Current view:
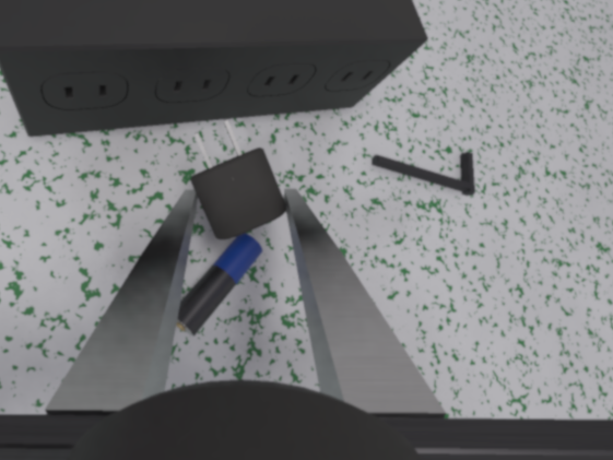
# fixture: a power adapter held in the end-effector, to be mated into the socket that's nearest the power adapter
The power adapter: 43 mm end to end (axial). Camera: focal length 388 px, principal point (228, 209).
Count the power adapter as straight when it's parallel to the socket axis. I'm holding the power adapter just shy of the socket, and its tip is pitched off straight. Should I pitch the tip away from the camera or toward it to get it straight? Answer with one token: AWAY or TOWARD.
AWAY
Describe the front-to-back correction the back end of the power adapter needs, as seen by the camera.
Leaning toward the camera
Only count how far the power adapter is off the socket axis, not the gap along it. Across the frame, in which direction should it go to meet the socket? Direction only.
left
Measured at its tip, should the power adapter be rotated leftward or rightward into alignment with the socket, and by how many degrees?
Rightward, 9°
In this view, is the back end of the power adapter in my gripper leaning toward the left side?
No
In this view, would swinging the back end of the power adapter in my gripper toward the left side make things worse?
No
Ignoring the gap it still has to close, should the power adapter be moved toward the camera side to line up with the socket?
No
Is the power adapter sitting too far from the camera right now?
No
